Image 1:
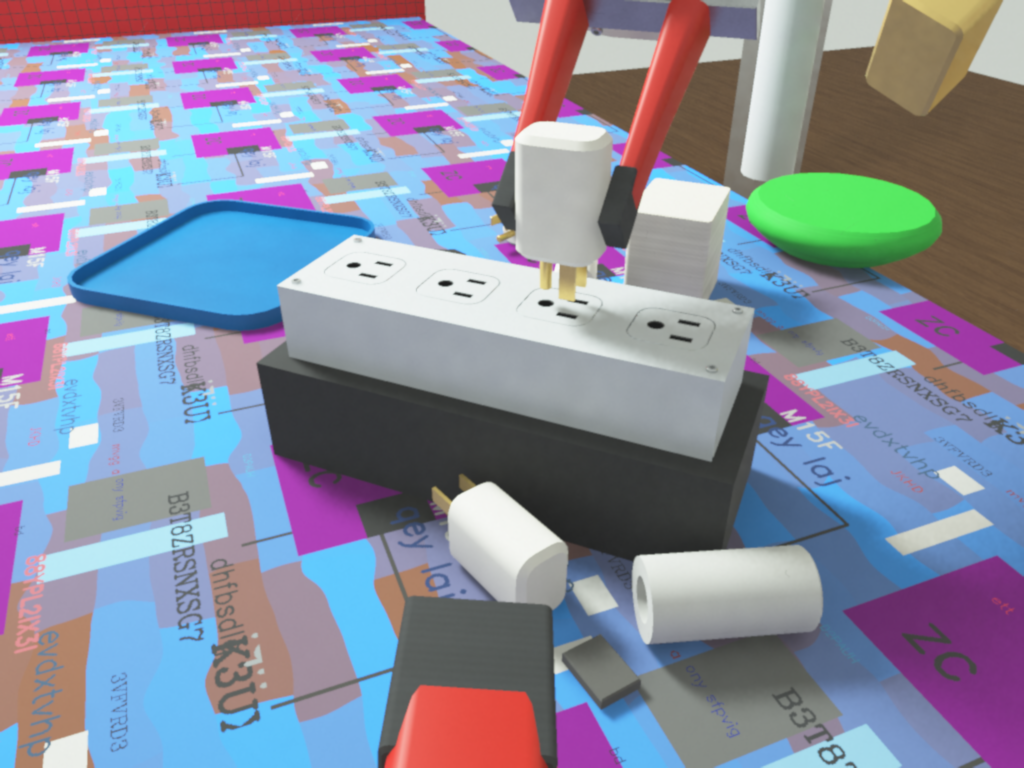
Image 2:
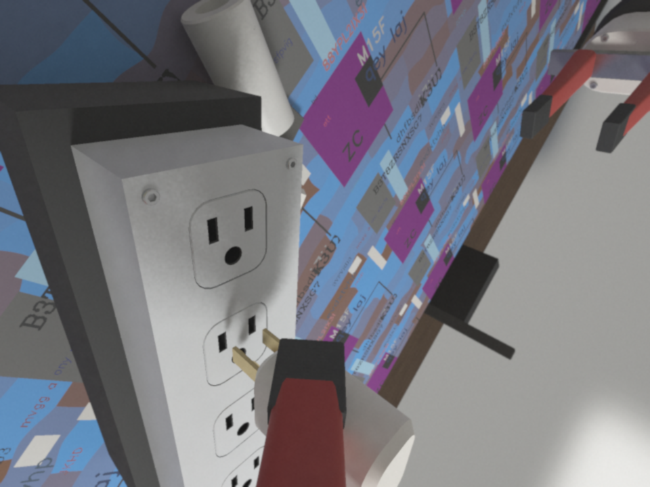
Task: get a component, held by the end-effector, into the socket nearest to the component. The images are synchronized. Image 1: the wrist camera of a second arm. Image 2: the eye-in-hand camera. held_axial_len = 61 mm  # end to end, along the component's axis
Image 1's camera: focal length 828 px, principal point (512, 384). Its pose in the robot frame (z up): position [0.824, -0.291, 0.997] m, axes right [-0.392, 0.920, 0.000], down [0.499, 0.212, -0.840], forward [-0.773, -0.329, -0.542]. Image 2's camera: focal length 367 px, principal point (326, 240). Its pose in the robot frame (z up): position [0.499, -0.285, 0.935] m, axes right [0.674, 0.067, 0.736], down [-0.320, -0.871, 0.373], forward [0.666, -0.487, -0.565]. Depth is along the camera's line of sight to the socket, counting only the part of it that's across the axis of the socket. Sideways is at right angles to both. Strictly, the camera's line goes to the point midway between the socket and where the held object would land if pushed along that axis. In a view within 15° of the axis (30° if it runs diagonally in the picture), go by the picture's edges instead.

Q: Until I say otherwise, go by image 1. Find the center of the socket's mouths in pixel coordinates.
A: (560, 305)
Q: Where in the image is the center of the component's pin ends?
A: (560, 290)
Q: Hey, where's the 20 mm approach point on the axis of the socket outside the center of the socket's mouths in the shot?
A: (561, 258)
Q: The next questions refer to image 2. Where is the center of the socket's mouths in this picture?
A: (238, 344)
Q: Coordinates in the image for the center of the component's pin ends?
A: (249, 354)
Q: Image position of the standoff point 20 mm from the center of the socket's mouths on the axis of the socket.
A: (274, 375)
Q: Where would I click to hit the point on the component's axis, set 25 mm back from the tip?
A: (297, 397)
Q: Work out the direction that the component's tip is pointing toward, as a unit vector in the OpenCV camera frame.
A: [-0.74, -0.38, 0.56]
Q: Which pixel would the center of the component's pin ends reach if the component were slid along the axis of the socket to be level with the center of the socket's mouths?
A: (238, 344)
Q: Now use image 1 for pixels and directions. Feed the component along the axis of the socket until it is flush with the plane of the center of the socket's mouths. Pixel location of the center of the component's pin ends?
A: (559, 305)
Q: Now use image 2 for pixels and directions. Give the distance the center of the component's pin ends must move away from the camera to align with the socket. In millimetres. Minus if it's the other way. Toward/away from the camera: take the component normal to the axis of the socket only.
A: -0.2
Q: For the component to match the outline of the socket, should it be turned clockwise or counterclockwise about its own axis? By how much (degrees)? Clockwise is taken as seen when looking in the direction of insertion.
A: 0°
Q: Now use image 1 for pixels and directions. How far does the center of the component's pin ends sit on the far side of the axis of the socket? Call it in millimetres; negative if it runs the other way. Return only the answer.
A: 0.1
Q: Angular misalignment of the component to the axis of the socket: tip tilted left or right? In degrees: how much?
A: 0°
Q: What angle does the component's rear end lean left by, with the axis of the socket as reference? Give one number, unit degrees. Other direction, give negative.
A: 0
